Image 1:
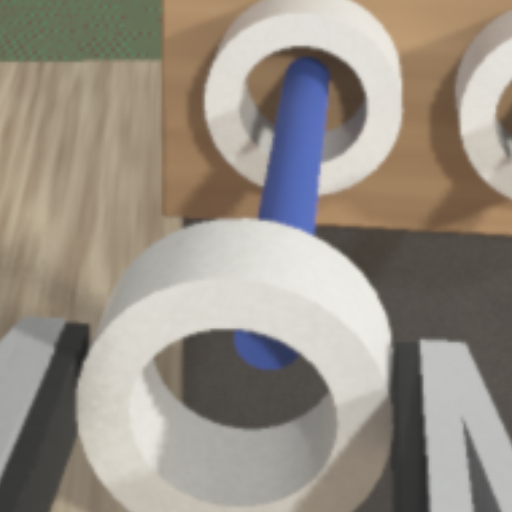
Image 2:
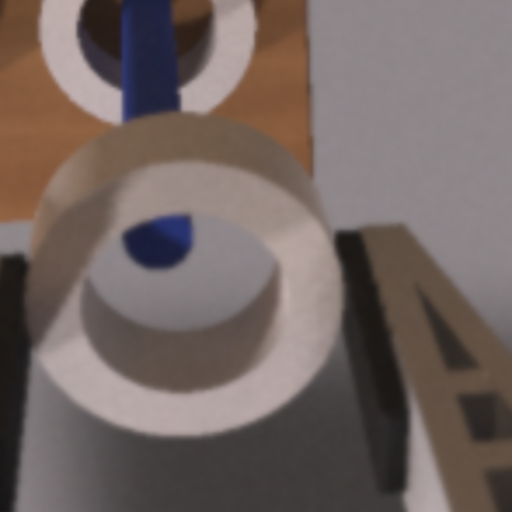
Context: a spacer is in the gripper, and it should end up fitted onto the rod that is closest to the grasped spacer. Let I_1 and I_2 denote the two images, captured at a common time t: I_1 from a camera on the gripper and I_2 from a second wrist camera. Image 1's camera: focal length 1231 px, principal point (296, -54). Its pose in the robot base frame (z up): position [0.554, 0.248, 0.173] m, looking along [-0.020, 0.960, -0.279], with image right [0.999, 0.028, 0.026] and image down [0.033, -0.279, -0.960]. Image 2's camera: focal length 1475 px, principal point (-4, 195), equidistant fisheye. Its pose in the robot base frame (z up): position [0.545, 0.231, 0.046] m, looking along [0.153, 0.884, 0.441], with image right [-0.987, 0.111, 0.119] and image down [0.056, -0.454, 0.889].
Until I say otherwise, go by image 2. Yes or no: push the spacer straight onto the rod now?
Yes. It's lined up and straight, so slide it straight on.
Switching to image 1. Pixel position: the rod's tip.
(268, 339)
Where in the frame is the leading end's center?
(245, 347)
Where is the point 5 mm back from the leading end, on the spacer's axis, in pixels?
(239, 382)
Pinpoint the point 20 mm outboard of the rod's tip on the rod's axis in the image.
(245, 496)
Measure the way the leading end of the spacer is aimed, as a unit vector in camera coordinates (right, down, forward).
[0.06, -0.28, 0.96]
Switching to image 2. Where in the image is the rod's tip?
(158, 239)
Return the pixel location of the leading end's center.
(180, 247)
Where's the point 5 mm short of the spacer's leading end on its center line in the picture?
(182, 276)
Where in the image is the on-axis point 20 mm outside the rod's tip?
(163, 365)
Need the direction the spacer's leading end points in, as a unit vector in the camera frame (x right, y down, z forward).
[0.07, -0.45, 0.89]
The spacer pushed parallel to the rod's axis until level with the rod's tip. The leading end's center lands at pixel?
(179, 239)
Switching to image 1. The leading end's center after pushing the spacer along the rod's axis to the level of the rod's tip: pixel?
(247, 337)
